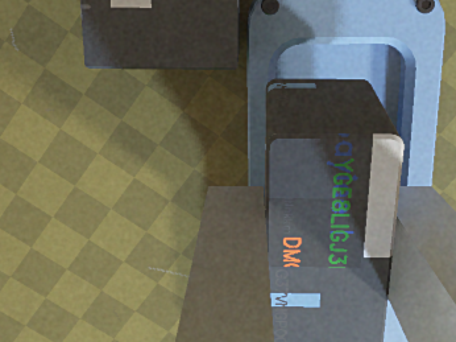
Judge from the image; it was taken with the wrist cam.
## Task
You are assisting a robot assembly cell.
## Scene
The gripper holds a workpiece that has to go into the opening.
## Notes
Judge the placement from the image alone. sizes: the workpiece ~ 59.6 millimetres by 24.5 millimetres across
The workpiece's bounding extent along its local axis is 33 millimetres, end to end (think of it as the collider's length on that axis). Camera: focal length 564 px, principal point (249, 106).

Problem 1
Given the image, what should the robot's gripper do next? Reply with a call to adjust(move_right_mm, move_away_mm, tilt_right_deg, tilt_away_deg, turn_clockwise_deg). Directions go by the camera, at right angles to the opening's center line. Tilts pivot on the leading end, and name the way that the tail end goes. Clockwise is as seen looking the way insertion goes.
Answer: adjust(7.1, -0.1, 3, -4, 0)
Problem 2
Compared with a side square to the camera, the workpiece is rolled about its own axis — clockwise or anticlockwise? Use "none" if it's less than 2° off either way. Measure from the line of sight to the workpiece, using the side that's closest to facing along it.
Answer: clockwise
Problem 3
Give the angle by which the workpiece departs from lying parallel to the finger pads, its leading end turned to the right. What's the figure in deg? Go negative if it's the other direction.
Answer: 1
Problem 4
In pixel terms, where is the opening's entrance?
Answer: (338, 175)
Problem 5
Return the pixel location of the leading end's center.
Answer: (313, 192)
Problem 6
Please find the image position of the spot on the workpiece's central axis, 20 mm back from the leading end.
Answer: (321, 238)
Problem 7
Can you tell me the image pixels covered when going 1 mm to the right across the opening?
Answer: 3.9
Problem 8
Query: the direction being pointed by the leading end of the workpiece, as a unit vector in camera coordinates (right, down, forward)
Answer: [0.03, -0.35, 0.94]
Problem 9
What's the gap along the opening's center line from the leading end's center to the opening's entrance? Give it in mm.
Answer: 5.1 mm
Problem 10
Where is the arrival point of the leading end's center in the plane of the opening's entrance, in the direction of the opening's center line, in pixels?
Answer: (311, 184)
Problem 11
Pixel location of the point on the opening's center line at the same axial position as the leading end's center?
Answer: (341, 183)
